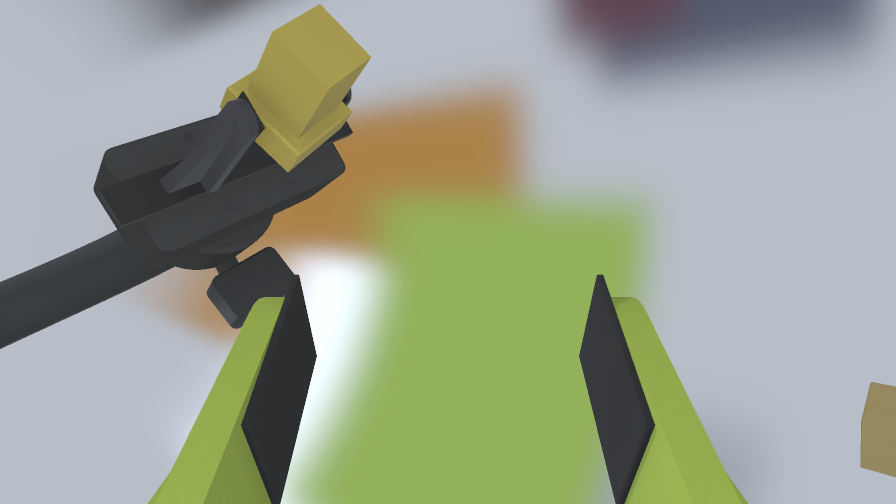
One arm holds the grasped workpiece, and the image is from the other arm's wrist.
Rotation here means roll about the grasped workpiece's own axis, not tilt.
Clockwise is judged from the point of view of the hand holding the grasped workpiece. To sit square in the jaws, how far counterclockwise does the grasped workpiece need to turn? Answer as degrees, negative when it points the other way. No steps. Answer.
15
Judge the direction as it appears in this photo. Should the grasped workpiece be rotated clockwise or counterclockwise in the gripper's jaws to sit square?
Clockwise
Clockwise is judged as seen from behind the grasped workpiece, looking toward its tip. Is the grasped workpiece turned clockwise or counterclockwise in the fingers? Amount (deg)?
Clockwise, 15 degrees
